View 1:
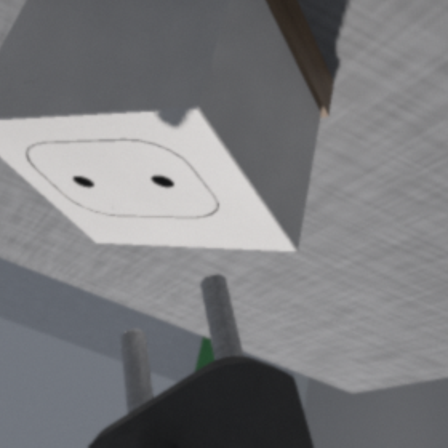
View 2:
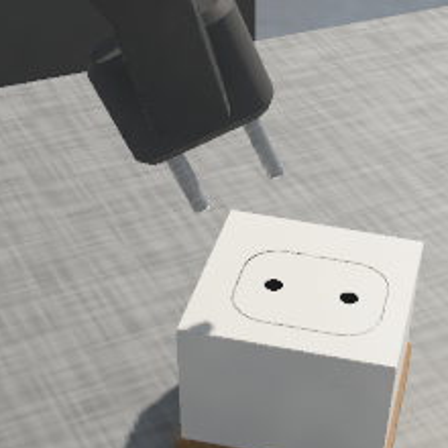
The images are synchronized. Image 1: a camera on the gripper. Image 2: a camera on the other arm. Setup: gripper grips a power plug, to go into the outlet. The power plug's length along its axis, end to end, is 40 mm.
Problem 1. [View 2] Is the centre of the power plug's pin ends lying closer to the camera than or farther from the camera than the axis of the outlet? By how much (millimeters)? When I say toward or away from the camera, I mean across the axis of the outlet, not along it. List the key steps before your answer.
View 2: tip at (239, 192), outlet at (311, 291)
View 1: tip at (171, 307), outlet at (121, 181)
Let g be the gap along the axis, d the offset away from view 2's camera, and s the offset to the right in view 2
s ≈ -17.9 mm
In view 2 it looks 21.2 mm out along the axis: 0.8 g + 0.6 d + 0.03 s = 21.2
In view 1 it looks 15.0 mm across the axis (right is positive): 0.77 d - 0.64 s = 15.0
Solving: g = 23.7 mm, d = 4.6 mm
So: 4.6 mm farther
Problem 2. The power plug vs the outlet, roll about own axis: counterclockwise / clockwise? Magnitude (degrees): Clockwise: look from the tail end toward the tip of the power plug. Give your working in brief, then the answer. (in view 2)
Across its tip, its midline runs from (194, 212) to (285, 171)
Matched to the outlet, that would run from (196, 204) to (284, 179)
So it's rolled about 19° counterclockwise
So: 19 deg counterclockwise
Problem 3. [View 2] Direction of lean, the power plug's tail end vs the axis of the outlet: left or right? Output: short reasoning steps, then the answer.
Tip at (239, 192)
10 mm back along its center line: (220, 154)
If it were straight, that would be at (239, 152)
The difference has a component of 19.9 px left
At about 4.48 px/mm, that's 19.9 / 4.48 = 4.4 mm
Its tail end leans asin(4.4 / 10) = 26° that way, so its tip points right
So: Left
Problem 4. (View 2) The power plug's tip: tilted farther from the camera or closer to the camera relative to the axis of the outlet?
Closer
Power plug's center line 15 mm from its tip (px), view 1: (185, 396)
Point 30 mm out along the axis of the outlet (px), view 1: (68, 332)
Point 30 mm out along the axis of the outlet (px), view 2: (318, 183)
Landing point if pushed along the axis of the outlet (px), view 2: (239, 276)
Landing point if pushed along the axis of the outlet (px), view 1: (205, 184)
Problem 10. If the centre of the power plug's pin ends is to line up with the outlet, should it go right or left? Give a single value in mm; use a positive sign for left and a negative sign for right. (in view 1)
+15.6
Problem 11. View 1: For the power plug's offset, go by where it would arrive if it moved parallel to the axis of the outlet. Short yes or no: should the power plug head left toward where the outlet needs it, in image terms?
Yes
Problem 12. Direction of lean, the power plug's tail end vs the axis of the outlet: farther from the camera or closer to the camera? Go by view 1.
Closer
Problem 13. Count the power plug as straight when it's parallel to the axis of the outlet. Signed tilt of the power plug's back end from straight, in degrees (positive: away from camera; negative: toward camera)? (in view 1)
-17°
